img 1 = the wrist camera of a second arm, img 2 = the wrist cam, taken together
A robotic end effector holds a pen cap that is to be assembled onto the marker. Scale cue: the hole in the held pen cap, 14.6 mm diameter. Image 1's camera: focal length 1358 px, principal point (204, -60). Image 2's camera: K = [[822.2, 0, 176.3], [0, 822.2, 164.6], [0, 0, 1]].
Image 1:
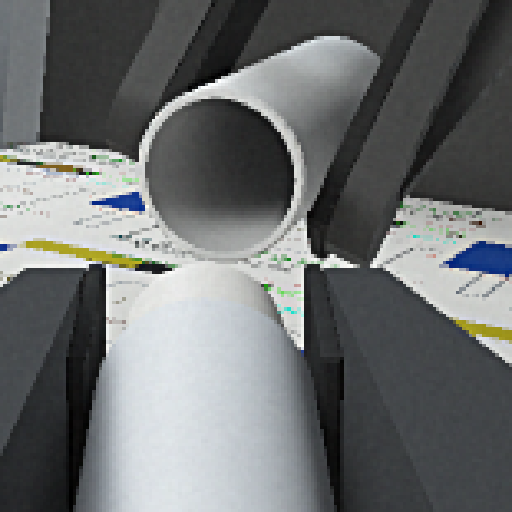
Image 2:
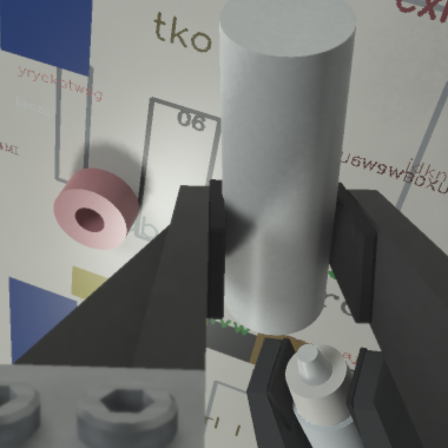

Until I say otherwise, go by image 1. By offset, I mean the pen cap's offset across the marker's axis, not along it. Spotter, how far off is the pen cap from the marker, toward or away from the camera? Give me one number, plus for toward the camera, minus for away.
+3.2 mm
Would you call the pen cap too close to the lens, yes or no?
Yes
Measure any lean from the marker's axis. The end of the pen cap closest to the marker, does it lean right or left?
It leans left.
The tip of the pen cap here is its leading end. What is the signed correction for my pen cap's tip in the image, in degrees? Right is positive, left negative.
17°
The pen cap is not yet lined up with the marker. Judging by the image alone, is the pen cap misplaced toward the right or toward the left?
Toward the right
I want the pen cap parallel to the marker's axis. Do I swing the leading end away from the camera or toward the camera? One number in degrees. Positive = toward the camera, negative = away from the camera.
-7
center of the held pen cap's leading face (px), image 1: (218, 175)
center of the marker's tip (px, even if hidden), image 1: (204, 306)
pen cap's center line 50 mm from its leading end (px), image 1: (328, 102)
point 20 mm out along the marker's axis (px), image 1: (204, 218)
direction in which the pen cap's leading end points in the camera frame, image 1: [-0.29, 0.02, -0.96]
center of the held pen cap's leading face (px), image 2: (274, 295)
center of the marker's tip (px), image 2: (307, 353)
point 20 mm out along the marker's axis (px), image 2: (276, 287)
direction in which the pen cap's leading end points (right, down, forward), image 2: [0.05, 0.74, 0.67]
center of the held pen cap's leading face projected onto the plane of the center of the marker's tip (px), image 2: (309, 369)
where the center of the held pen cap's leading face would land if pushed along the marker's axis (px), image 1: (221, 266)
